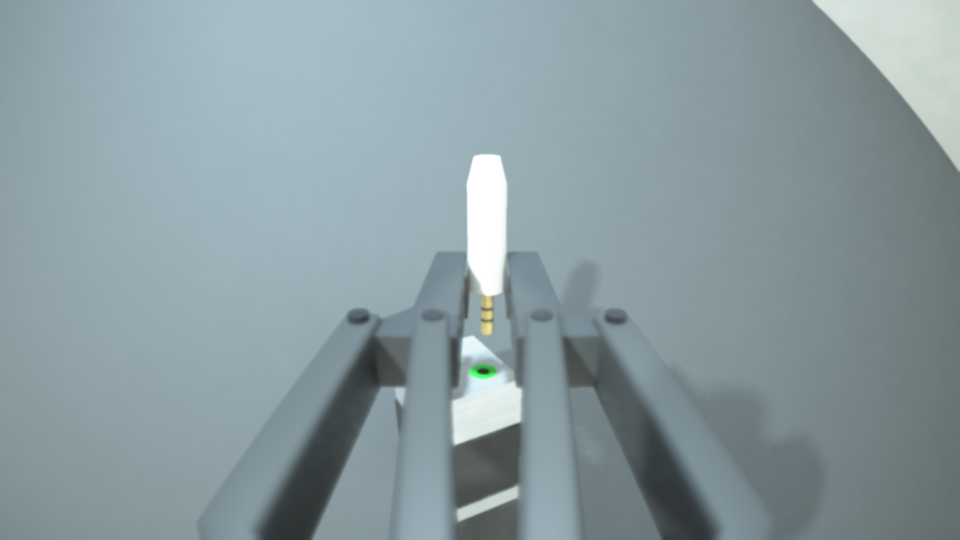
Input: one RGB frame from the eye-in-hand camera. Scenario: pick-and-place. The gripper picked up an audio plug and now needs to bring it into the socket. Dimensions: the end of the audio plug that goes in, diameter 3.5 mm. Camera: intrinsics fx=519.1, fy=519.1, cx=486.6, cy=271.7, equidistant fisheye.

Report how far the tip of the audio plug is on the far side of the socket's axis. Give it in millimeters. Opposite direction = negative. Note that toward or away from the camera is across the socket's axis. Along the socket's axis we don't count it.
1.8

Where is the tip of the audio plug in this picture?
(487, 333)

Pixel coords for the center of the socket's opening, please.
(483, 371)

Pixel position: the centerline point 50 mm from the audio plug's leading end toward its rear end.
(487, 157)

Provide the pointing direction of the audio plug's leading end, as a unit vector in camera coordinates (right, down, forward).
[0.00, 0.94, 0.35]

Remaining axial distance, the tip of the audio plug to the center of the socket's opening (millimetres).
11.9 mm

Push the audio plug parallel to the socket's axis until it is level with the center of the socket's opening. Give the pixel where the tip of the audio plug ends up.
(487, 368)
